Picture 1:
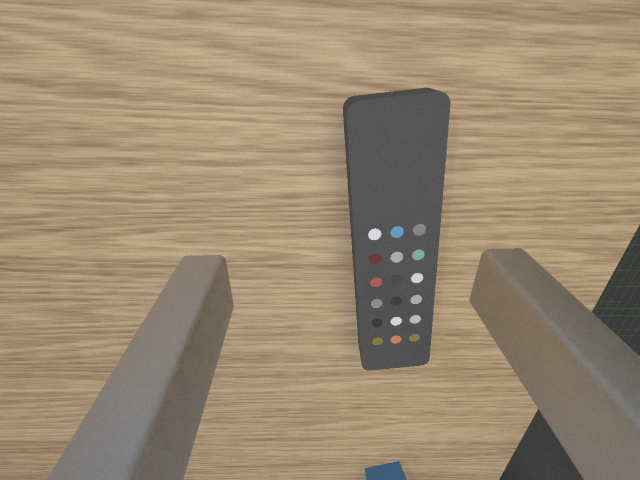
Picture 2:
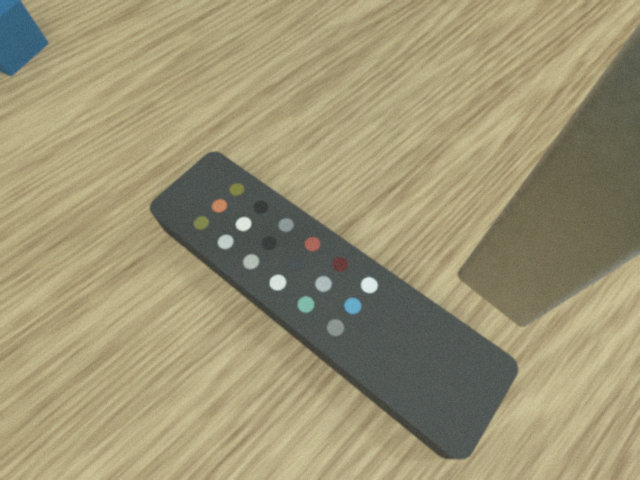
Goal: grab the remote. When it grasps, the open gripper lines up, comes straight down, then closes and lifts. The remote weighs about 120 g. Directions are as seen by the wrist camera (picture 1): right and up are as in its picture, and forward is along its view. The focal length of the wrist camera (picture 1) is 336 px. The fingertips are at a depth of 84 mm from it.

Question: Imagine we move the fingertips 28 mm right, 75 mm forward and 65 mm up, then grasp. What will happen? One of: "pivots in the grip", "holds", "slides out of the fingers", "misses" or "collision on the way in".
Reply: holds

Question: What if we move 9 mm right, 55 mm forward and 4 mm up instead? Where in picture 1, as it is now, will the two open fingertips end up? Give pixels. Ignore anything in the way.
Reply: (288, 255) and (436, 252)

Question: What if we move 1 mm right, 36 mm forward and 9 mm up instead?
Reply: (260, 245) and (432, 241)

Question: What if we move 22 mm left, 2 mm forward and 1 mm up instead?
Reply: (145, 278) and (384, 272)
